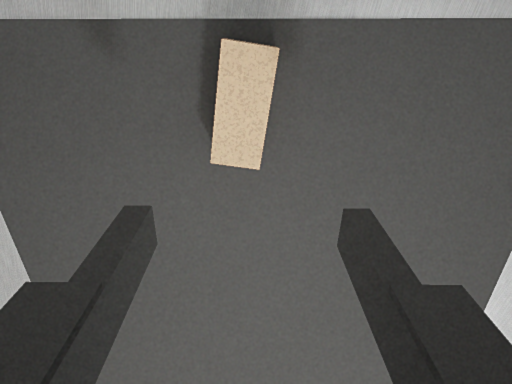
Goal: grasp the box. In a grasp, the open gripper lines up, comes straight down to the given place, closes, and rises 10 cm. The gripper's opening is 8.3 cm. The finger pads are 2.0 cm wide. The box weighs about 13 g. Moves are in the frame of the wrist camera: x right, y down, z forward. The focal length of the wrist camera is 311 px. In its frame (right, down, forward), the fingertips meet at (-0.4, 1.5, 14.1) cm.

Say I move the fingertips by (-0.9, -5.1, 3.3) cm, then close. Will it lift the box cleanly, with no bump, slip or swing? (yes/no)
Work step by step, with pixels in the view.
Open fingertips: (159, 125) and (308, 127)
Their height above the table: 2.9 cm
Way in: clear.
Between the pads: nothing. They close 0.2 cm short of it.
Answer: no
